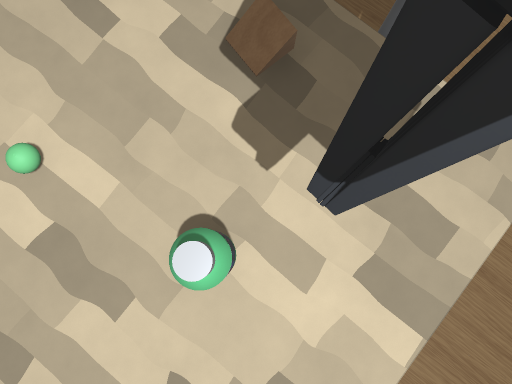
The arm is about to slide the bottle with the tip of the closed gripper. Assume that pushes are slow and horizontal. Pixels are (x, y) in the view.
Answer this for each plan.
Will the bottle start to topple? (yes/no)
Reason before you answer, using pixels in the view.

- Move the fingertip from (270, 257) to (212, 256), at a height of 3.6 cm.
Center of mass: (205, 257)
The push is 3.6 cm up, and the edge of the base is 2.5 cm past the center of mass.
Tipping takes table friction over about 0.7, and most tables have less.
Answer: no
